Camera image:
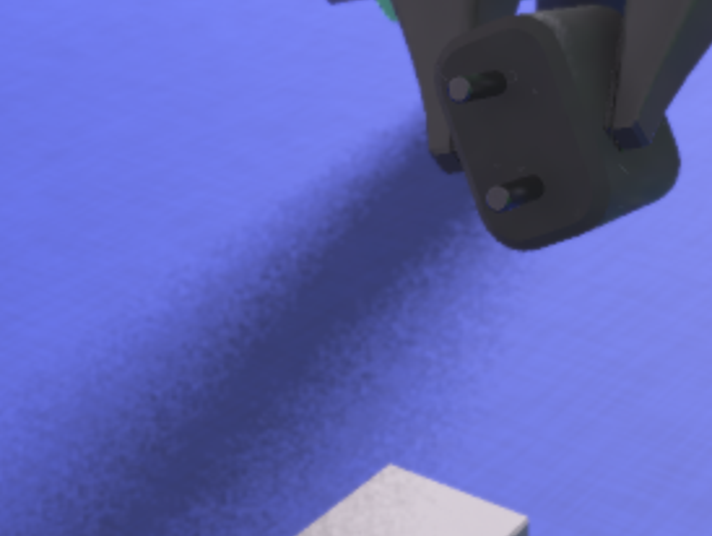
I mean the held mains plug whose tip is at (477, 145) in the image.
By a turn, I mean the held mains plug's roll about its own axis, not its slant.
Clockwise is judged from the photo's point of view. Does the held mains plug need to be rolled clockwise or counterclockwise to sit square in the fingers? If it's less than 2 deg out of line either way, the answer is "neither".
Clockwise
